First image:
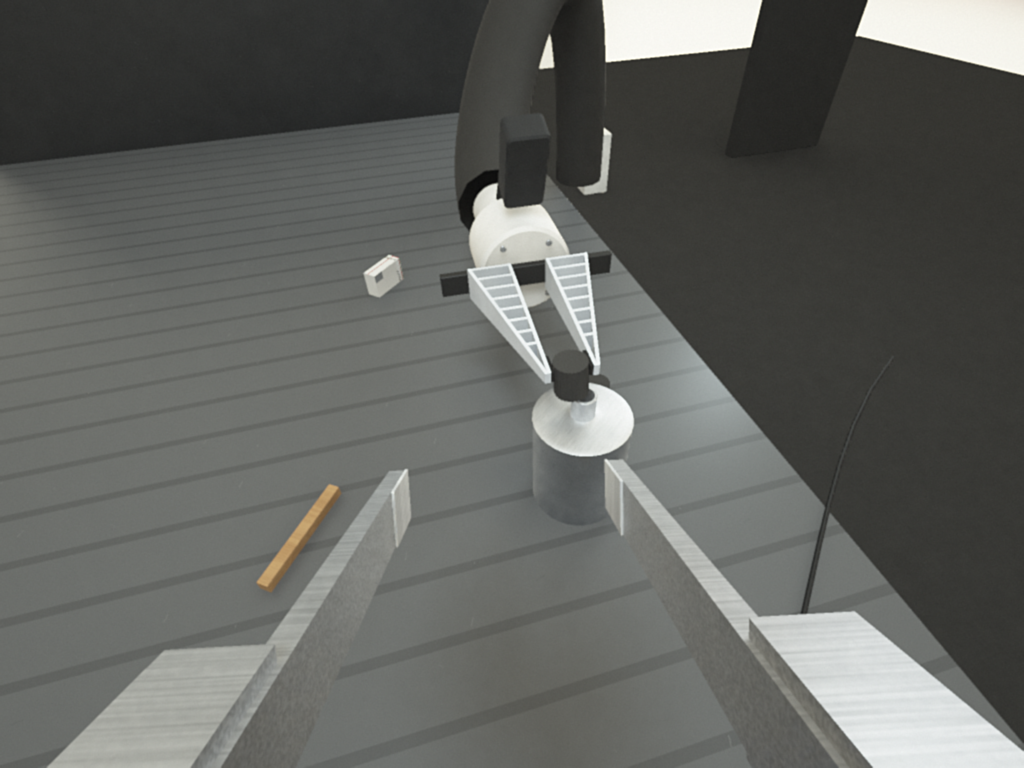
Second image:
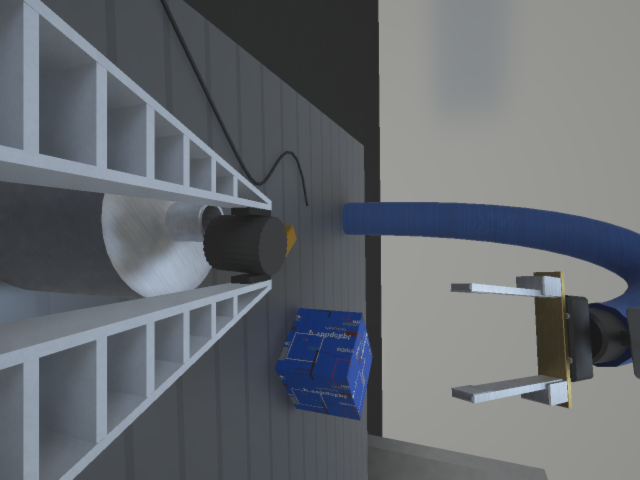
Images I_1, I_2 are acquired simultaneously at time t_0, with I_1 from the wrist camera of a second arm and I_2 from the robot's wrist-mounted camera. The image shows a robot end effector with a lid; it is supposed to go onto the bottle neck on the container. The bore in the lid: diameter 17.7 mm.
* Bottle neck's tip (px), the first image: [584, 394]
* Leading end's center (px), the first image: [571, 389]
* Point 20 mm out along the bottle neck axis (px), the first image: [586, 371]
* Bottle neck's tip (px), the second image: [212, 221]
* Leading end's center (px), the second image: [221, 242]
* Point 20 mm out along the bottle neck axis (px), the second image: [256, 220]
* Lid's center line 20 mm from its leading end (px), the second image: [265, 245]
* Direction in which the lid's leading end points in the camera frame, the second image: [-0.93, -0.06, 0.37]
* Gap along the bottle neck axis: 5 mm
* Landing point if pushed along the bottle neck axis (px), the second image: [210, 242]
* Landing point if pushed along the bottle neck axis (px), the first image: [570, 395]
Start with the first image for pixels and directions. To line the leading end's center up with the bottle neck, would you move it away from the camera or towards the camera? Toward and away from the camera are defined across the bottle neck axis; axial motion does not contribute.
Away
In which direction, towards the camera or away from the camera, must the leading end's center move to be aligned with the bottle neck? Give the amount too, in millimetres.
Away, 2 mm
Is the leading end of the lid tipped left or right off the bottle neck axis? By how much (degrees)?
Right, 3°
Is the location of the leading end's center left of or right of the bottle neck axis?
Left
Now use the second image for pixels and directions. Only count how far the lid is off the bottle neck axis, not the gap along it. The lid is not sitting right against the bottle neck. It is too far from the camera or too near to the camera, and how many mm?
Too near to the camera, by 1 mm.
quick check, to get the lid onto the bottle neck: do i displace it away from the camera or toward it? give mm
away from the camera, 1 mm
